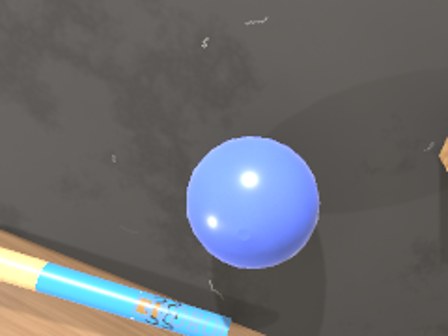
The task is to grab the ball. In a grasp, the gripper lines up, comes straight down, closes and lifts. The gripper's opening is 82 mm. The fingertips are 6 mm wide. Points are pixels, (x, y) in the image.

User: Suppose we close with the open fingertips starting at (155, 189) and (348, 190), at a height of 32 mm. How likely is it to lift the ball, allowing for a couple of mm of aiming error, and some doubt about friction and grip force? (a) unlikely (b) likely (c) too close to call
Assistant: b
